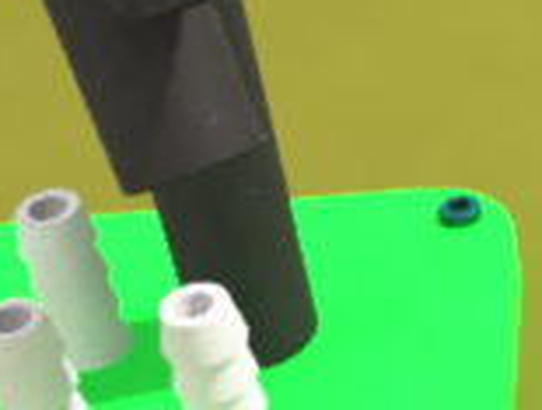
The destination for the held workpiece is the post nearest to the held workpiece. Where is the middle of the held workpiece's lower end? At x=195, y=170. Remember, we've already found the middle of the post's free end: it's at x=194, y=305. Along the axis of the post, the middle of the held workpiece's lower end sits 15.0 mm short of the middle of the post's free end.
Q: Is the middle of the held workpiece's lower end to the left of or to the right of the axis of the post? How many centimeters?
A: right, 0.31 cm
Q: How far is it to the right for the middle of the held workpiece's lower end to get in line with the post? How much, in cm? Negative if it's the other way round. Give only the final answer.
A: -0.31
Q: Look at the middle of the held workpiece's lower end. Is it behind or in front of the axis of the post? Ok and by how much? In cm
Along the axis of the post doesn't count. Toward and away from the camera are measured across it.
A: in front, 0.37 cm
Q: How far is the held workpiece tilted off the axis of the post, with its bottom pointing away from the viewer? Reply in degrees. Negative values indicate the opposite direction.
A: -29
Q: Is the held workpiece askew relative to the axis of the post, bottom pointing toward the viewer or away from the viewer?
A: toward
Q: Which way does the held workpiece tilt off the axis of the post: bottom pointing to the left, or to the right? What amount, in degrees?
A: right, 6°
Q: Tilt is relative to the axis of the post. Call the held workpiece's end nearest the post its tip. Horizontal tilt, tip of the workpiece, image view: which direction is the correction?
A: Left
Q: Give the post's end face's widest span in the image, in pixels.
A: 69 px
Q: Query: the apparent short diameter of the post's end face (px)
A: 40 px
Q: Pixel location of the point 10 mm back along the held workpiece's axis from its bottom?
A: x=146, y=47
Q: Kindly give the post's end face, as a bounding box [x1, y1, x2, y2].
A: [160, 283, 228, 326]
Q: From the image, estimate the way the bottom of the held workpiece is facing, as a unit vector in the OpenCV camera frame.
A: [0.34, 0.90, 0.28]
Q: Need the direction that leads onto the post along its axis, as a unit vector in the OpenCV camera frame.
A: [0.13, 0.70, 0.70]
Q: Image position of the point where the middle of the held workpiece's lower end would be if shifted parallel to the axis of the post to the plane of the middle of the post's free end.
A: x=236, y=320
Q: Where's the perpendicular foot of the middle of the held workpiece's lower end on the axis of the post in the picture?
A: x=150, y=156
